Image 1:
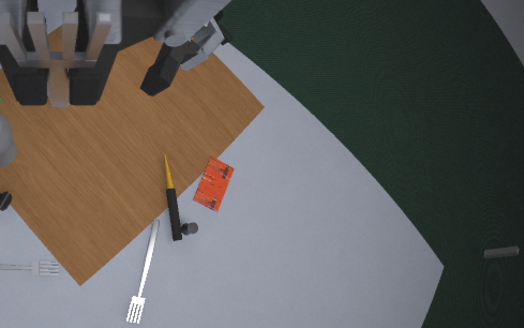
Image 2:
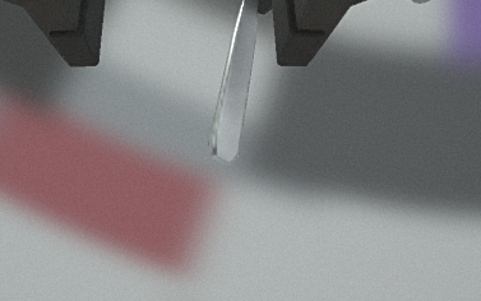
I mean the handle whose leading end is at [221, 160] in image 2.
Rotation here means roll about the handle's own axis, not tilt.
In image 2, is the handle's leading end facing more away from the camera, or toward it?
toward
